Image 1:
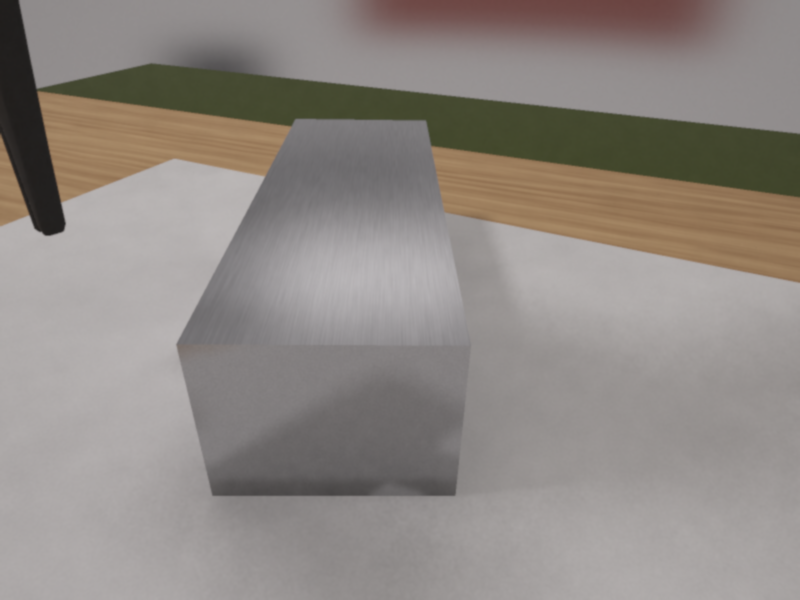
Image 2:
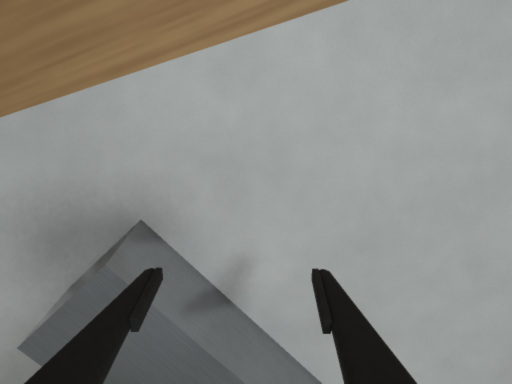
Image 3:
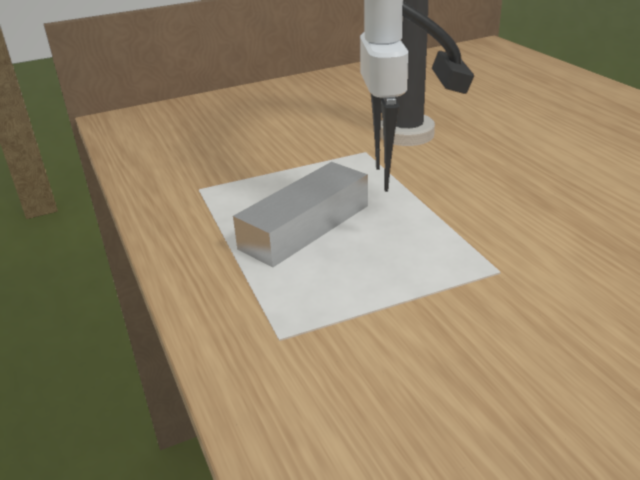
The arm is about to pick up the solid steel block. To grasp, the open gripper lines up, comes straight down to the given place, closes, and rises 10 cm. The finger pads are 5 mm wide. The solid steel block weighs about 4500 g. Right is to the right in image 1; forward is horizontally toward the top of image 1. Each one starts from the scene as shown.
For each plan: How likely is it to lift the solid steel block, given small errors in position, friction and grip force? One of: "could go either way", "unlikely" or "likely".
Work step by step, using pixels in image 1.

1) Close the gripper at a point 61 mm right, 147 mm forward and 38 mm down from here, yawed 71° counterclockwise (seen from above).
Open fingertips: [277, 164] and [376, 149]
Their height above the table: 32 mm
Way in: clear.
The fingers overlap it by 17 mm from their tips.
They meet a corner or a slope.
That's too steep for friction to hold.
Answer: unlikely

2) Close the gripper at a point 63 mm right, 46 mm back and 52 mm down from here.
Open fingertips: [184, 437] and [327, 572]
Their height above the table: 17 mm
Way in: clear.
The fingers overlap it by 30 mm from their tips.
They only catch its edge, so the first finger pushes it aside.
Answer: unlikely
